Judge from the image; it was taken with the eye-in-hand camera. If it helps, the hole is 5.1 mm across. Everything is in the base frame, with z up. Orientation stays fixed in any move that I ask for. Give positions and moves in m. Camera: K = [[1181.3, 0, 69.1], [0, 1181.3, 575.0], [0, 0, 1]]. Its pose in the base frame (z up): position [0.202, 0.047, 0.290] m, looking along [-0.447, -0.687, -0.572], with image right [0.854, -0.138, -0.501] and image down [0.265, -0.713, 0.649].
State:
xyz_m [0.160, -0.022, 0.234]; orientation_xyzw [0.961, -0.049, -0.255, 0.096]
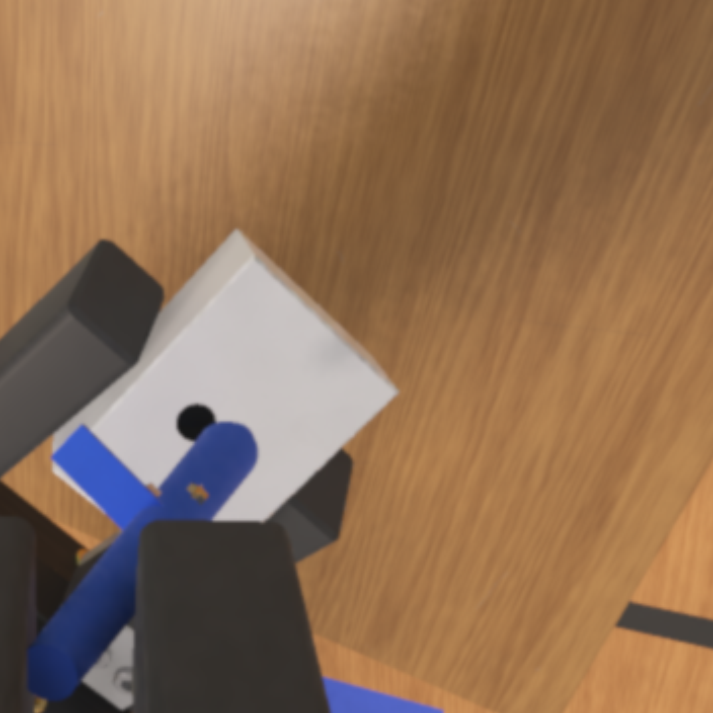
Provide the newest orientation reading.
[0.961, -0.049, -0.255, 0.096]
